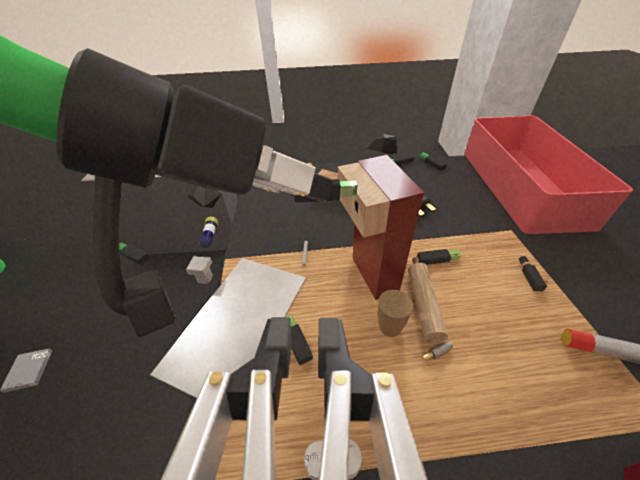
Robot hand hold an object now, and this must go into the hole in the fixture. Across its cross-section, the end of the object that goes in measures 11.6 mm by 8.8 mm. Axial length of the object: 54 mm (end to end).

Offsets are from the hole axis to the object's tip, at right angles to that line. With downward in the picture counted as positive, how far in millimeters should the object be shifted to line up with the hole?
+15.6 mm

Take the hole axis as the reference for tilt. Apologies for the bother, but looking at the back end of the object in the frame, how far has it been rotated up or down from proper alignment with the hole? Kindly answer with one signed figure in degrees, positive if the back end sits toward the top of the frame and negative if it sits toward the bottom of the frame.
+9°

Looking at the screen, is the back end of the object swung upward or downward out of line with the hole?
upward

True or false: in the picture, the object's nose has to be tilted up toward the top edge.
True

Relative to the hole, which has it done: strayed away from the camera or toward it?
toward

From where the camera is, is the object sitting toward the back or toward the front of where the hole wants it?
front
